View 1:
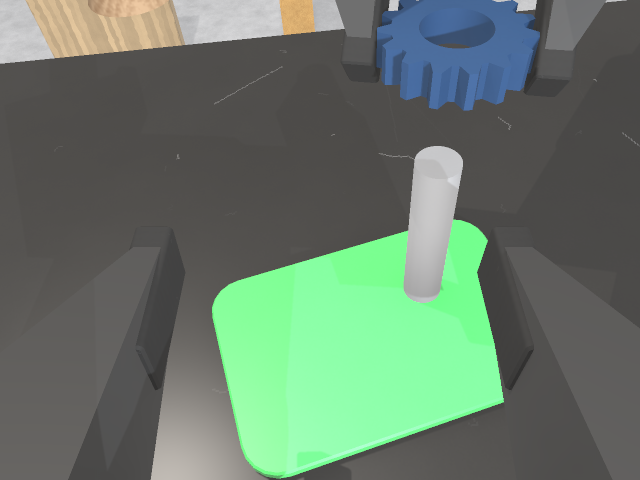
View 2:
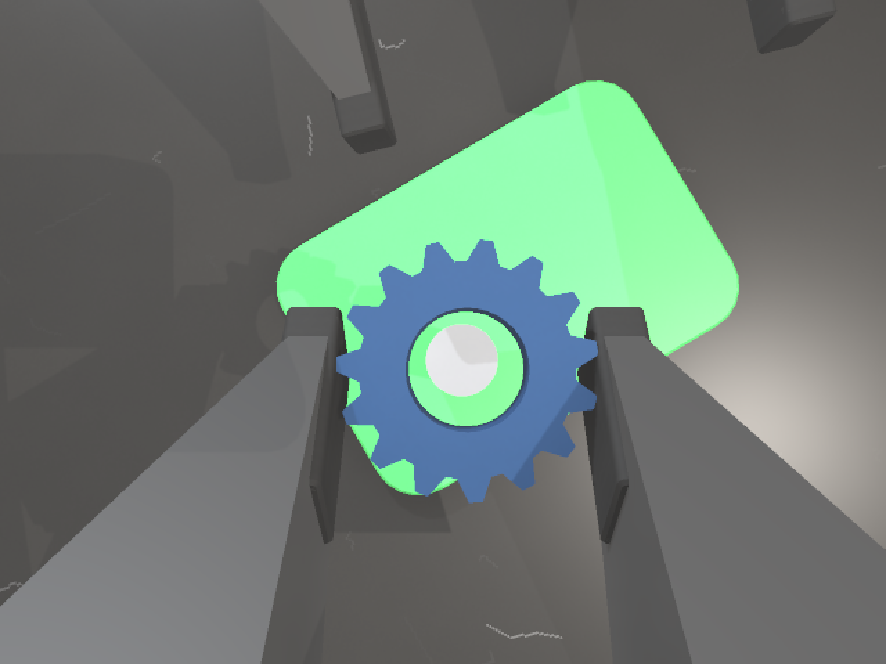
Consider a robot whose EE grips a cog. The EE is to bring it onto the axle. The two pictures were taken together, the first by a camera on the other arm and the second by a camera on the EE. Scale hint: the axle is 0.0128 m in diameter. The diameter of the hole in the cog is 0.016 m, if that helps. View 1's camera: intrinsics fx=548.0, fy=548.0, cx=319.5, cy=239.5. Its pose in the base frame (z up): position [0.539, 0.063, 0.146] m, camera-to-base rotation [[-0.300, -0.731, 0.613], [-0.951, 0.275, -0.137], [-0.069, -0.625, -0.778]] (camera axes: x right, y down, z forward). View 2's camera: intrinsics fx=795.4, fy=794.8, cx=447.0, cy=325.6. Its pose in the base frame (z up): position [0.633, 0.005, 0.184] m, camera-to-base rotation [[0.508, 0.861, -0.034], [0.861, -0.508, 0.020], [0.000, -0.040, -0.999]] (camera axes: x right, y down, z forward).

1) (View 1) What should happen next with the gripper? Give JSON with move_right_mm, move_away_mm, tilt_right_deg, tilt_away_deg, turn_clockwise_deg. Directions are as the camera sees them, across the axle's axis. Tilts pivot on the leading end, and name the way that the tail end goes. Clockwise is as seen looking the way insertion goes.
{"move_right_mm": 0.0, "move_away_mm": -1.1, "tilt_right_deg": 0, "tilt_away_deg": 0, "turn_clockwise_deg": 0}
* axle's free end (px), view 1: (438, 162)
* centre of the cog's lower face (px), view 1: (451, 63)
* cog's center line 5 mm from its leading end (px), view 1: (454, 43)
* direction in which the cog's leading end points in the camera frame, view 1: [0.07, 0.62, 0.78]
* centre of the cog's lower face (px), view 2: (466, 368)
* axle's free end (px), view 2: (461, 360)
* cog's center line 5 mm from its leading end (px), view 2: (466, 369)
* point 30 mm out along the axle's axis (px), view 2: (465, 360)
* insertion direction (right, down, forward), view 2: [0.00, 0.04, 1.00]
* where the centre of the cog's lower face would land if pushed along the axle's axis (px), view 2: (462, 366)
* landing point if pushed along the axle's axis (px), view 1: (438, 159)
